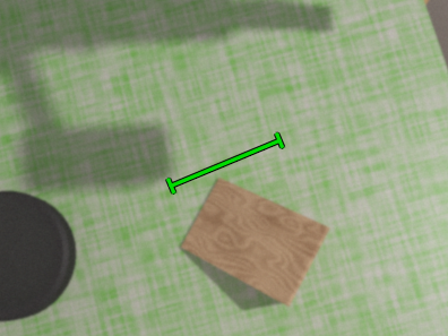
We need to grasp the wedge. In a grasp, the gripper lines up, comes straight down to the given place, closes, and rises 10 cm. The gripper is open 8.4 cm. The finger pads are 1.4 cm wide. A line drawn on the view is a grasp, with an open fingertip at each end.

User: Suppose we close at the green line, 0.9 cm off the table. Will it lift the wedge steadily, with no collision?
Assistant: No
